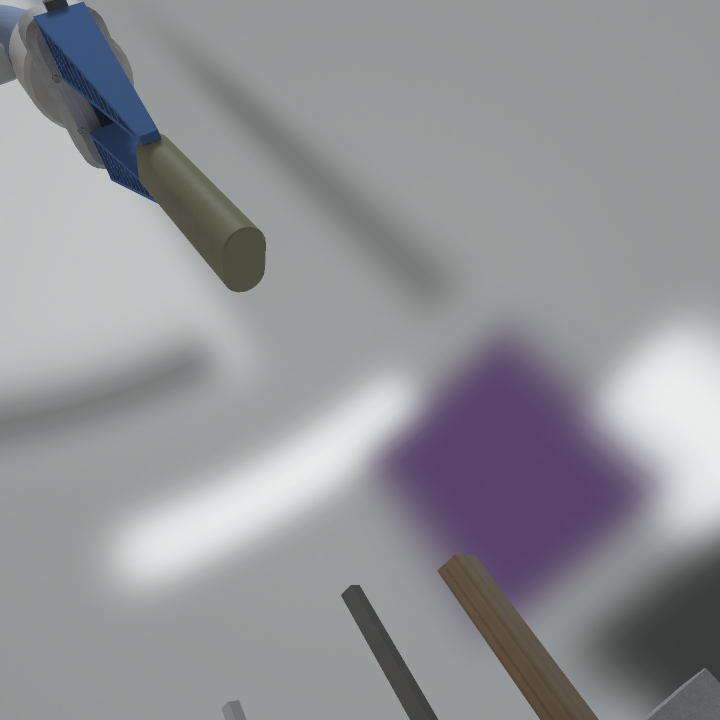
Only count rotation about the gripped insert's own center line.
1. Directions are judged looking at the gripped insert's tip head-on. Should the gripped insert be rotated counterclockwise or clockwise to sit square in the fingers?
Counterclockwise
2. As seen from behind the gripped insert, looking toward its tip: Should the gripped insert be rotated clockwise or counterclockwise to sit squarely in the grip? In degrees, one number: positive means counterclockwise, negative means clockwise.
-16
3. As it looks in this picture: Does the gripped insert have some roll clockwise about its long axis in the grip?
Yes
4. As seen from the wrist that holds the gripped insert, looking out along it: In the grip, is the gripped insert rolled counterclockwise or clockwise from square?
Counterclockwise
